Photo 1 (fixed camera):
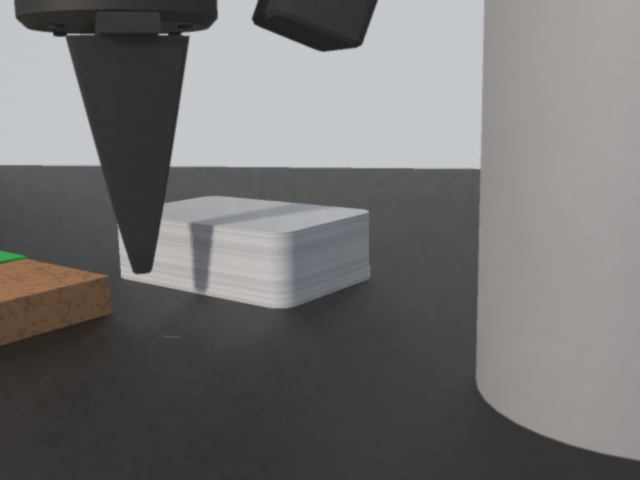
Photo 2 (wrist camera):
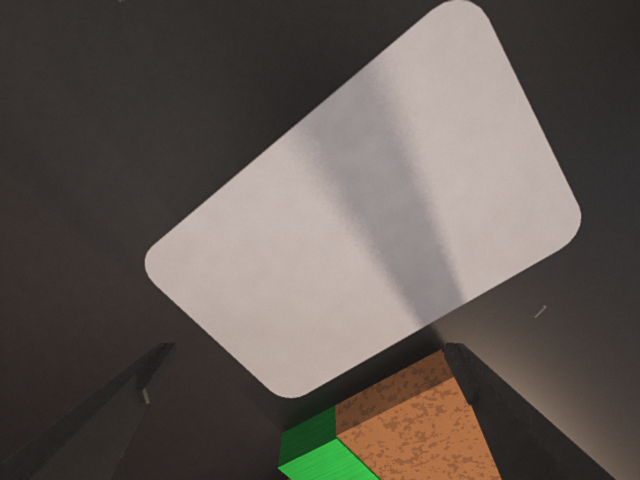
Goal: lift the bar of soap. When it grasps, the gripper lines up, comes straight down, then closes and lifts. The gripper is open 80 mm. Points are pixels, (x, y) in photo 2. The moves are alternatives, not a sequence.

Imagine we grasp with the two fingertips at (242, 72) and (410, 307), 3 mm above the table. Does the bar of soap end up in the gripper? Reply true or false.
true

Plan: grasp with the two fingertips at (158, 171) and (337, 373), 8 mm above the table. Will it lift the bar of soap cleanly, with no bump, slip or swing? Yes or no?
Yes

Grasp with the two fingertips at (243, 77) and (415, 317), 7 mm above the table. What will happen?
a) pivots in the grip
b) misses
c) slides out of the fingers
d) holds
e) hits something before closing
d

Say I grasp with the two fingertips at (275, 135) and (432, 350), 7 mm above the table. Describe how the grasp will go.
It's held firmly, and lifts cleanly.

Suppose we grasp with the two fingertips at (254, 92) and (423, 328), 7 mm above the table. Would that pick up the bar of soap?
Yes.
